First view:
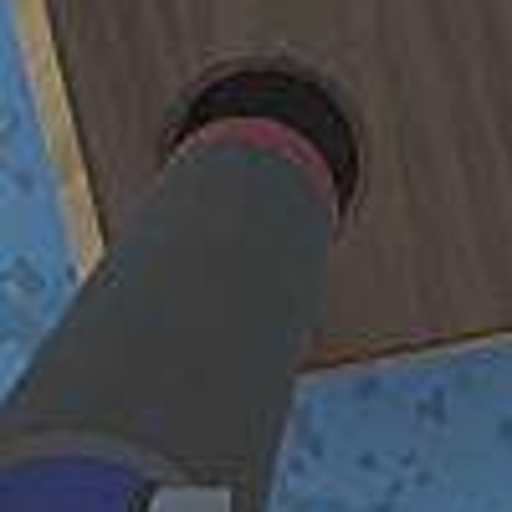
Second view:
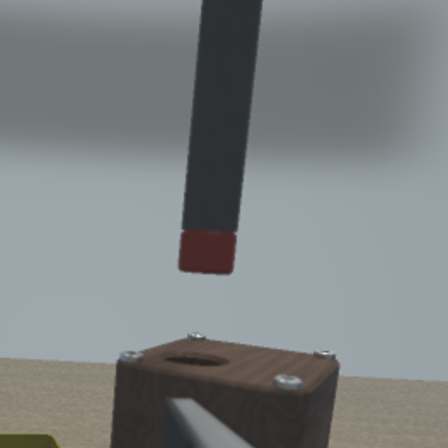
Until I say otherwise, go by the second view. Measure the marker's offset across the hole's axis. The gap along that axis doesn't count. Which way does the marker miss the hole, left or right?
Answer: right
